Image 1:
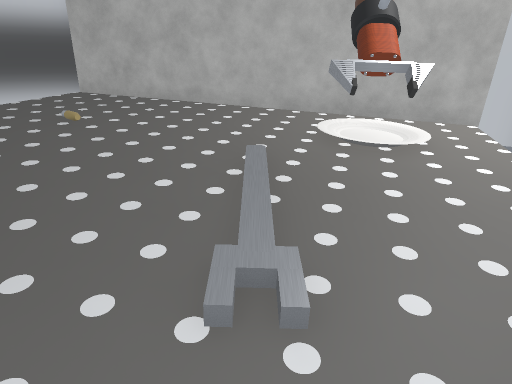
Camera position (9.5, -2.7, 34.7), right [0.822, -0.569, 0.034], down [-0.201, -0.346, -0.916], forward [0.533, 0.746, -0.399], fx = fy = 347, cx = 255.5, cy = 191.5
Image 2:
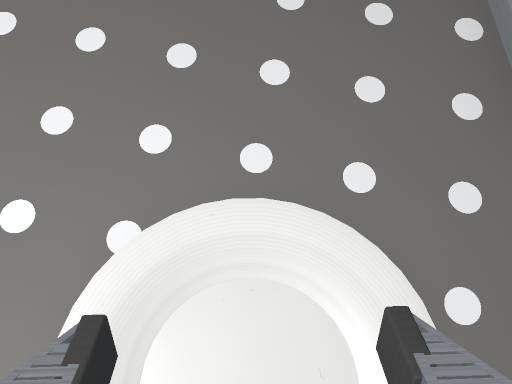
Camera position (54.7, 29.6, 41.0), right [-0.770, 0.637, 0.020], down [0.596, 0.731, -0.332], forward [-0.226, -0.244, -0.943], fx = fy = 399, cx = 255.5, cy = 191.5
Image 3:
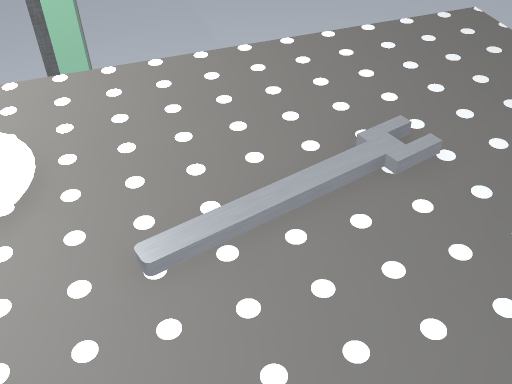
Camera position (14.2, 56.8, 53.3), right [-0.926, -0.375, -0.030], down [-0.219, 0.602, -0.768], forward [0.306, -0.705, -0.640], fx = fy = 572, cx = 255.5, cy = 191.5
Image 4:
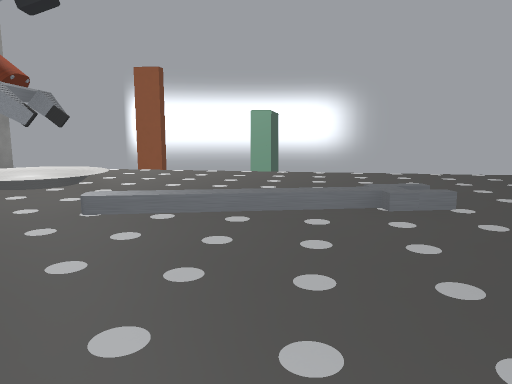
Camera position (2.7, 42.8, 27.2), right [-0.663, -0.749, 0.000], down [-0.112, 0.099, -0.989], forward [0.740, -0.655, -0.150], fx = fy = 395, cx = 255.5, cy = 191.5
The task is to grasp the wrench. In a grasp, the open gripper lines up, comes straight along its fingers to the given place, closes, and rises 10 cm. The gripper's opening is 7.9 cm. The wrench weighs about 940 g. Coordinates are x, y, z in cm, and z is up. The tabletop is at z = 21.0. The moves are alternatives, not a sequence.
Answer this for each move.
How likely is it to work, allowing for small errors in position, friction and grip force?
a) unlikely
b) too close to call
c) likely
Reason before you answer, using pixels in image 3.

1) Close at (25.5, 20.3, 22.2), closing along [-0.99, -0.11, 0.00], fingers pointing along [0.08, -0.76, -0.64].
Open fingertips: (260, 178) and (350, 192)
Their height above the table: 1.2 cm
Way in: clear.
The fingers overlap it by 1.4 cm from their tips.
They meet a corner or a slope.
That's too steep for friction to hold.
Answer: a

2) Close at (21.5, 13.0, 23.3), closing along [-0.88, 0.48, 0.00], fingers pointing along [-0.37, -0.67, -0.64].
Open fingertips: (340, 121) and (406, 158)
Their height above the table: 2.3 cm
Way in: clear.
Between the pads: nothing. They close 0.3 cm to the side of it.
Answer: a

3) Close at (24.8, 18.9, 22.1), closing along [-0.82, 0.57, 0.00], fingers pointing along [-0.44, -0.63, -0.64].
Open fingertips: (290, 156) and (346, 202)
Their height above the table: 1.1 cm
Way in: clear.
The fingers overlap it by 1.5 cm from their tips.
Width at the pads: 2.4 cm
Once gripped, the pads press on it head-on.
Weight: about 940 g
Center of mass: (309, 184)
The pads can hold that.
Answer: c
